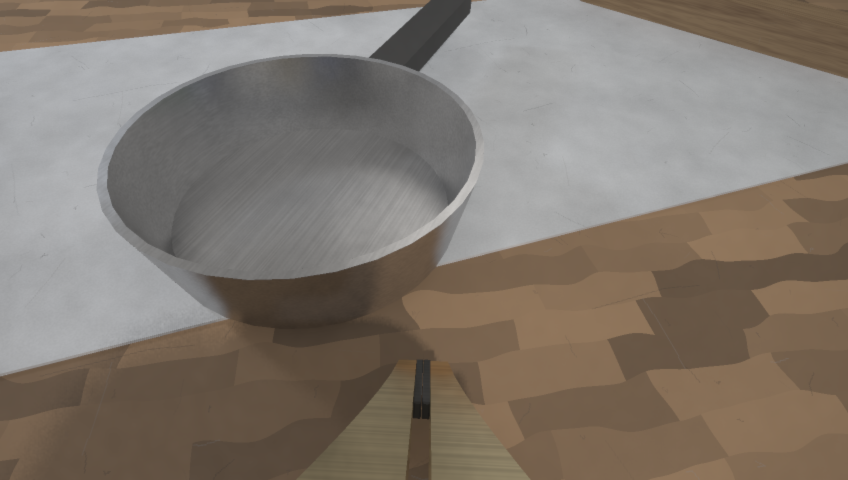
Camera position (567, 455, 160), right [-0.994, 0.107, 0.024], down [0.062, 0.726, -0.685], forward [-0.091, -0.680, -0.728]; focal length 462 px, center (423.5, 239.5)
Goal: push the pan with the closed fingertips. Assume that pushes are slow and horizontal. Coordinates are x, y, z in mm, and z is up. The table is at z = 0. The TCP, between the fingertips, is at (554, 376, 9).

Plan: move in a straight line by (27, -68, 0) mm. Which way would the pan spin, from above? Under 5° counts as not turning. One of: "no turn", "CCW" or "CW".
no turn
